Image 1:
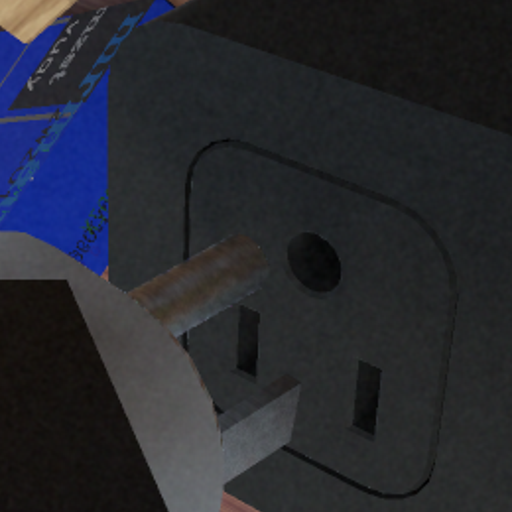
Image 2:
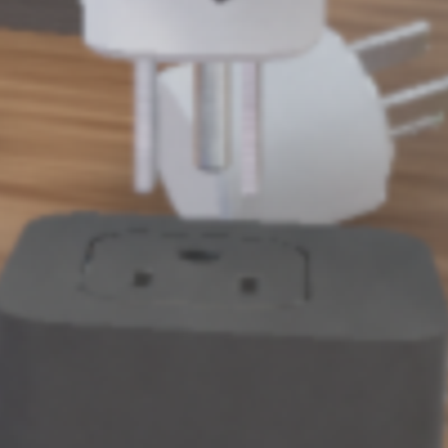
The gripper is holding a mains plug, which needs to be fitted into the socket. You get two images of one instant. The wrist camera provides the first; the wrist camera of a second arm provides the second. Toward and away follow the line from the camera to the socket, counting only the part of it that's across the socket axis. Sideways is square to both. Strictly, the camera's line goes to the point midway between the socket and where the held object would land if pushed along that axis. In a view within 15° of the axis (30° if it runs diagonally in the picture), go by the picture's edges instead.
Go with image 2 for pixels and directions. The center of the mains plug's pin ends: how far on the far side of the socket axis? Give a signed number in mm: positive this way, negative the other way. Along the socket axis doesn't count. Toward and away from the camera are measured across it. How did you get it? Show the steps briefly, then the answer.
Image 2: tip at (205, 179), socket at (196, 267)
Image 1: tip at (240, 318), socket at (306, 322)
Let g be the gap along the axis, d the offset away from image 2's camera, and s the offset to the right in image 2
s ≈ 0.5 mm
In image 2 it looks 10.8 mm out along the axis: 0.96 g + 0.28 d = 10.8
In image 1 it looks 4.0 mm out along the axis: 0.74 g - 0.51 d - 0.45 s = 4.0
Solving: g = 9.6 mm, d = 5.6 mm
Final answer: 5.6
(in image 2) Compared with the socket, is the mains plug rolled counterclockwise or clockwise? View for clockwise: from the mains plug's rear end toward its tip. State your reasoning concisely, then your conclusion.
Across its tip, its midline runs from (148, 177) to (262, 181)
Matched to the socket, that would run from (148, 179) to (263, 179)
So it's rolled about 6° clockwise
Final answer: Clockwise
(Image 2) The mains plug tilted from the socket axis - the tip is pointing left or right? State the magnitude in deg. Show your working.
Tip at (205, 179)
20 mm back along its center line: (205, 18)
If it were straight, that would be at (214, 19)
The difference has a component of 8.4 px left
At about 8.19 px/mm, that's 8.4 / 8.19 = 1.0 mm
Its rear end leans asin(1.0 / 20) = 3° that way, so its tip points right
Final answer: Right, 3 deg
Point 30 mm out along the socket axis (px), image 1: (63, 489)
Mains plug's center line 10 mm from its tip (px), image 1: (153, 369)
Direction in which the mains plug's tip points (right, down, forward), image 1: [0.78, -0.43, 0.46]
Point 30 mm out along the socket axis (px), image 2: (209, 23)
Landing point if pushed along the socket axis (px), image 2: (201, 255)
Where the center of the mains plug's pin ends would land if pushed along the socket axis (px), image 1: (314, 269)
